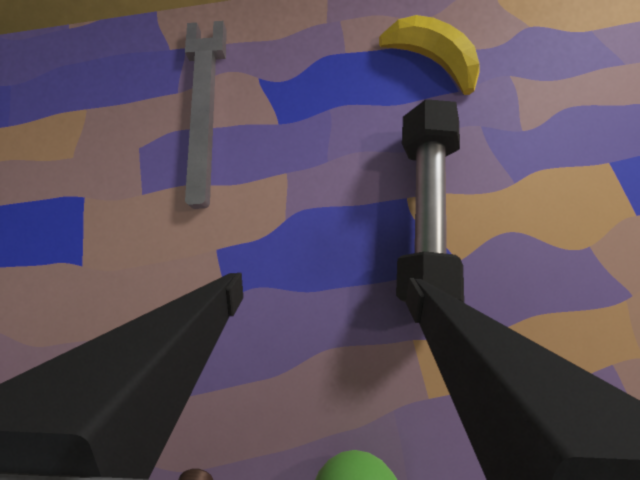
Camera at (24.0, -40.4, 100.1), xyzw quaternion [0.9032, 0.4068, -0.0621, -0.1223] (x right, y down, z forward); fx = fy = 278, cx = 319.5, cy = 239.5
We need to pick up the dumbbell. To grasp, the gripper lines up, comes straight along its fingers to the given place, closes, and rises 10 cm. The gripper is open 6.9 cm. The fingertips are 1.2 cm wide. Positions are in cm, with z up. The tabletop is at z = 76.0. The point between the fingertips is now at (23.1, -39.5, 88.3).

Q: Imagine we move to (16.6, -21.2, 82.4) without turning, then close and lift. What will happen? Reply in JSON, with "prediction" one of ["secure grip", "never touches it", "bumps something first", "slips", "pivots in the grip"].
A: {"prediction": "never touches it"}
